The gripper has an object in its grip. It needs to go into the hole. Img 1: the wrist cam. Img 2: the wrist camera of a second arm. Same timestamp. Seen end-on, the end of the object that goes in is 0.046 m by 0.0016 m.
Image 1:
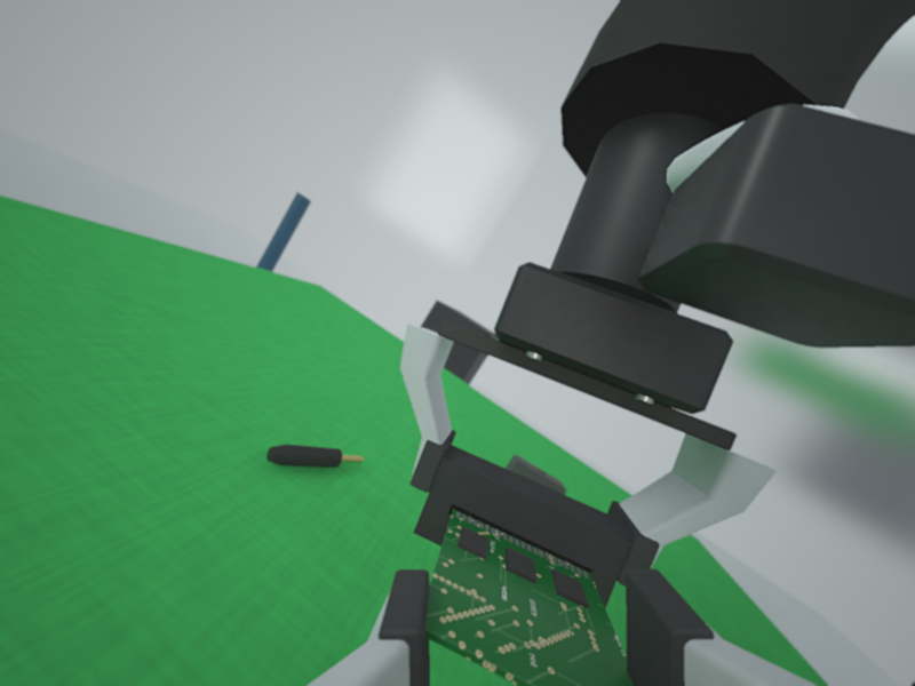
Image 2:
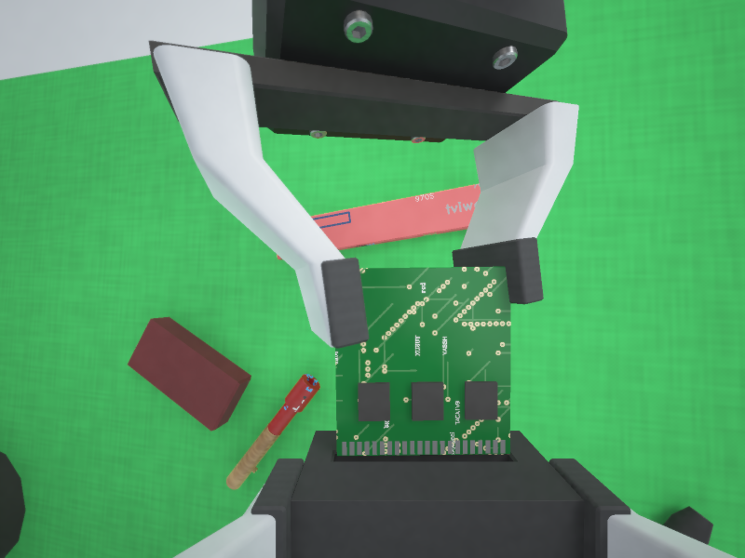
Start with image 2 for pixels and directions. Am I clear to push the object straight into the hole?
Yes. It's lined up and straight, so slide it straight in.
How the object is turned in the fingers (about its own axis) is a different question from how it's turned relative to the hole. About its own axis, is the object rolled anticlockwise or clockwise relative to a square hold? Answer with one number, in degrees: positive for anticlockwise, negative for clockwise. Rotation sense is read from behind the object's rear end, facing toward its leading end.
-22.2
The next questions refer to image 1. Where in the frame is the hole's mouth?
(518, 542)
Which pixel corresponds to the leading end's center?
(518, 542)
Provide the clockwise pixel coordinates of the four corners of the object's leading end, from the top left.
(454, 509), (588, 572), (586, 576), (452, 514)
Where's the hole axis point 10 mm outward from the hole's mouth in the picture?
(519, 560)
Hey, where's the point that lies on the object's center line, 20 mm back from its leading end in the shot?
(523, 582)
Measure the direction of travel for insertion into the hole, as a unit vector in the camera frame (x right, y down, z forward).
[0.13, 0.06, 0.99]
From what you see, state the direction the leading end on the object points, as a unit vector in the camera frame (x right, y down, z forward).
[0.12, 0.05, 0.99]
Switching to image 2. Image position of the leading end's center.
(423, 453)
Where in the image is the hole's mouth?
(422, 455)
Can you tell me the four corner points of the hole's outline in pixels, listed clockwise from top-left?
(335, 451), (508, 451), (514, 459), (333, 459)
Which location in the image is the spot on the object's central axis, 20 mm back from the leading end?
(422, 380)
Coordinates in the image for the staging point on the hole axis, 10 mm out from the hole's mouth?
(422, 419)
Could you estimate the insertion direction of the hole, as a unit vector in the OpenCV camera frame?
[0.00, 1.00, 0.03]
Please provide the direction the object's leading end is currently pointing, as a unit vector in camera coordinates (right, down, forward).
[0.01, 1.00, 0.03]
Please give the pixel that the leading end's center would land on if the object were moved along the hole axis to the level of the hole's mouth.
(423, 457)
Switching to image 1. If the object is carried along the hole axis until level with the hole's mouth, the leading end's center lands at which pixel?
(518, 540)
